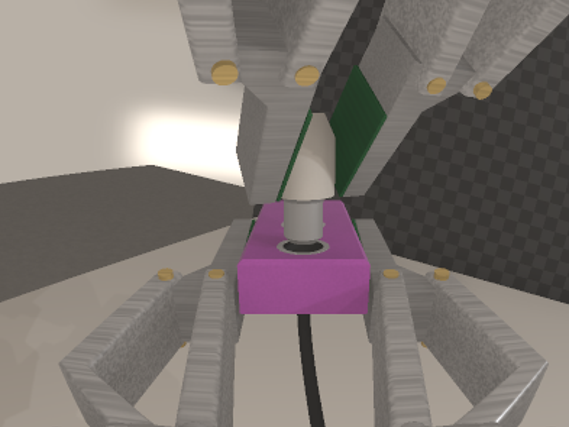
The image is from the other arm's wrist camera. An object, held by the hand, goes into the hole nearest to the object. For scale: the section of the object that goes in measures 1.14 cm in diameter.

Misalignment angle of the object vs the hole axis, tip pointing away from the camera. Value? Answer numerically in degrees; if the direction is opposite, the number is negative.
-0.2
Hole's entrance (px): (303, 246)
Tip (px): (303, 240)
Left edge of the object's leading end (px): (289, 240)
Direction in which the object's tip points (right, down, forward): [0.00, 0.96, 0.27]
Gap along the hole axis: 1.8 mm
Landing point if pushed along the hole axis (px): (303, 246)
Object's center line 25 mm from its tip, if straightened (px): (303, 155)
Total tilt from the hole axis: 0.2°
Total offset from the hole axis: 0.3 mm
